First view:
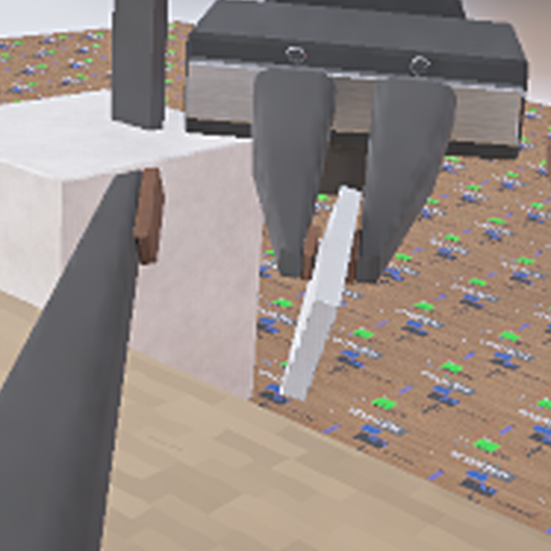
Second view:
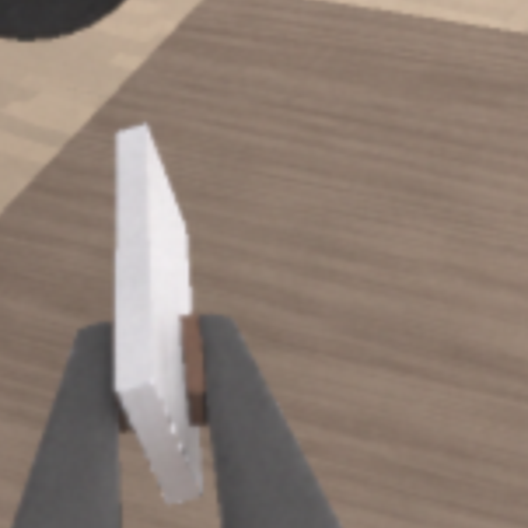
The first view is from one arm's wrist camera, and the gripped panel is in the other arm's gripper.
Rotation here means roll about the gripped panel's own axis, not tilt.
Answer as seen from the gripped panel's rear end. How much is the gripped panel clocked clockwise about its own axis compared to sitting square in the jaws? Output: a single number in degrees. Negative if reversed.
-15
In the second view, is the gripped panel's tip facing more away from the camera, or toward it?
Away
